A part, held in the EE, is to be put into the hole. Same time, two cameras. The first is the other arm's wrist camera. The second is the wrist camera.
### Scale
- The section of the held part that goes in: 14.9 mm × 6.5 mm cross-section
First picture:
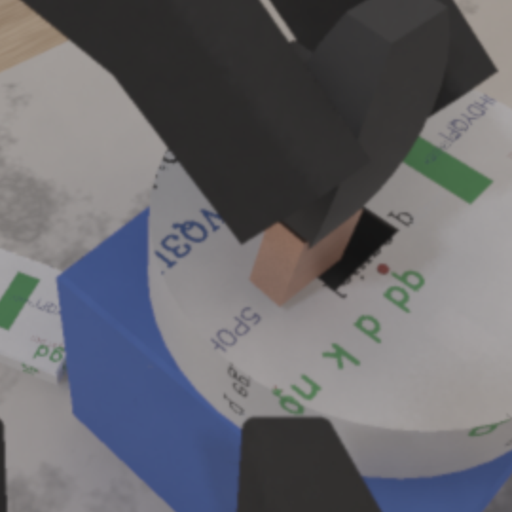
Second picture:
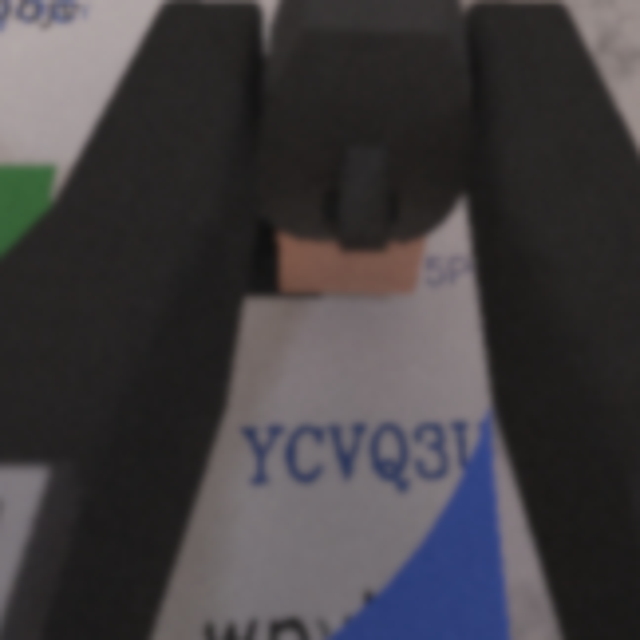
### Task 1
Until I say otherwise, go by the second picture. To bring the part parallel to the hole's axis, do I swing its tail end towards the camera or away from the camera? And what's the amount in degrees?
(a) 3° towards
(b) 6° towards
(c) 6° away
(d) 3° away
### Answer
a
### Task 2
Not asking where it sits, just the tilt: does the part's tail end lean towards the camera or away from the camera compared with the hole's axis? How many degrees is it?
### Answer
Away, 3°
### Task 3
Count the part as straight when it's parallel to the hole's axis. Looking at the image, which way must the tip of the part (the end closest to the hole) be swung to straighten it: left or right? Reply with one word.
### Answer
left
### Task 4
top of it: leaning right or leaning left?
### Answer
left
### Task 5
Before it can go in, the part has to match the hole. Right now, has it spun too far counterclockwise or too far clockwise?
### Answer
clockwise
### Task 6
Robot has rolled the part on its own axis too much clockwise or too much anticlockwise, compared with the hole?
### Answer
clockwise
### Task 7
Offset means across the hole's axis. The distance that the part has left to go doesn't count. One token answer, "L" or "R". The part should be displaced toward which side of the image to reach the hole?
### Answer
L
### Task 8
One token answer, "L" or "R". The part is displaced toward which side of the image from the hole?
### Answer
R
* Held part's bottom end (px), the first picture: (294, 271)
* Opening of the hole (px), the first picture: (345, 243)
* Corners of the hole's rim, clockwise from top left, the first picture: (293, 257), (355, 202), (396, 230), (335, 288)
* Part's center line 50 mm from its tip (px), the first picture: (395, 16)
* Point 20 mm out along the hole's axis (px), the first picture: (371, 161)
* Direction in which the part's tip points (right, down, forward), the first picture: [-0.10, 0.61, 0.79]
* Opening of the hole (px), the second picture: (243, 253)
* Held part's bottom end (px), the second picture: (348, 264)
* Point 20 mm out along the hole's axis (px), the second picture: (249, 182)
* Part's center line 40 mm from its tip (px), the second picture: (368, 71)
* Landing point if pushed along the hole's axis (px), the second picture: (346, 270)
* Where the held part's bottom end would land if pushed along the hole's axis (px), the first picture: (292, 278)
